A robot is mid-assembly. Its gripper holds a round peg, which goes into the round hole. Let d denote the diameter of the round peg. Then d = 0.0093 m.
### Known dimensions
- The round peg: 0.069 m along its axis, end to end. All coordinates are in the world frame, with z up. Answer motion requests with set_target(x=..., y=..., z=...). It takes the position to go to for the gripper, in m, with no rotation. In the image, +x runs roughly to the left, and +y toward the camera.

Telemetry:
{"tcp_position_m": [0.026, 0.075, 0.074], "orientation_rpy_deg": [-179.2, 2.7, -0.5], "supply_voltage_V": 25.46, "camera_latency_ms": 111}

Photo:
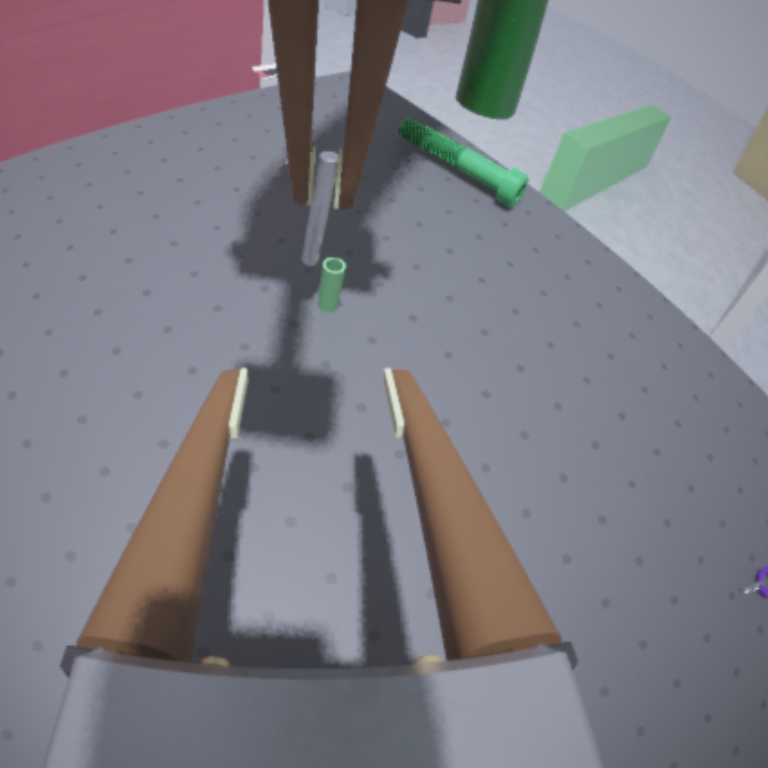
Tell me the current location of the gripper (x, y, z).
[0.026, 0.075, 0.074]
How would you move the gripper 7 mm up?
set_target(x=0.026, y=0.075, z=0.081)
